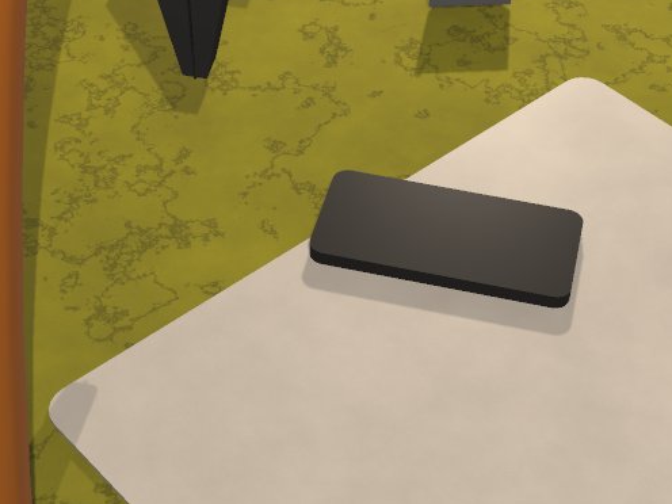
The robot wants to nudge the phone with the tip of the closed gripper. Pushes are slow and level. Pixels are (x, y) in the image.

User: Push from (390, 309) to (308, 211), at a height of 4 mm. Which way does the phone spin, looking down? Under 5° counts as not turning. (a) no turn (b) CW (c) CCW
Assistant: b
